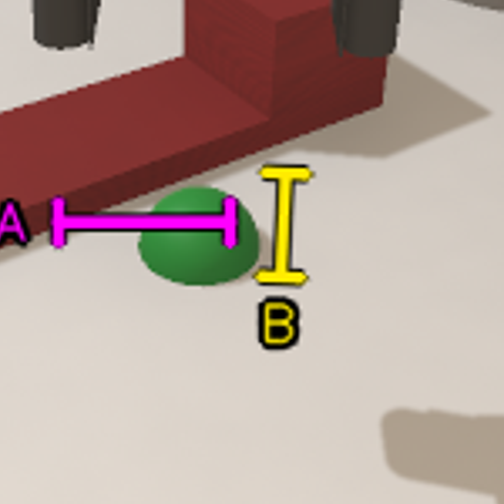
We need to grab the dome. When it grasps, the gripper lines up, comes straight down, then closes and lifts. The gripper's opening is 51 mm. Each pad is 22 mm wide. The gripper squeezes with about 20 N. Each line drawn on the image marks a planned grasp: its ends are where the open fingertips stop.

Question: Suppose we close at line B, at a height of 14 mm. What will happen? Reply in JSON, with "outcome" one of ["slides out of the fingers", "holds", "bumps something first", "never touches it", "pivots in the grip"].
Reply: {"outcome": "never touches it"}
